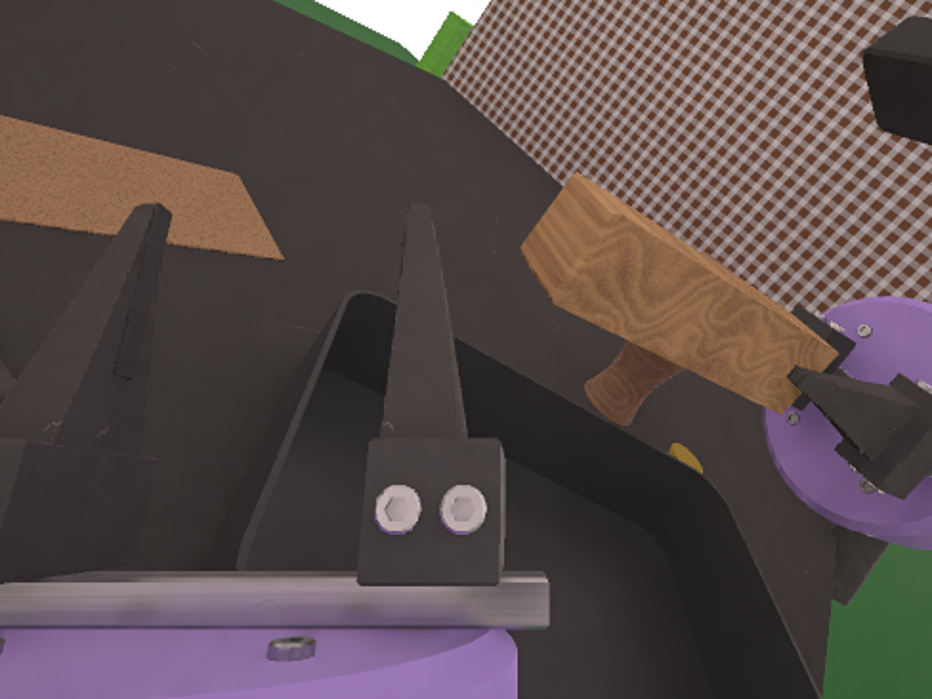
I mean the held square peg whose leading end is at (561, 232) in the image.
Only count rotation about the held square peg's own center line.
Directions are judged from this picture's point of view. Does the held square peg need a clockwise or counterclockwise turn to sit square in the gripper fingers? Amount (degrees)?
4.1 deg counterclockwise

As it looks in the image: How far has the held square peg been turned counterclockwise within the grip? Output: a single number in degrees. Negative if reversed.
-4.1

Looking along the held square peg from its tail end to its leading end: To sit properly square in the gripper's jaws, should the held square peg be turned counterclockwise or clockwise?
Clockwise
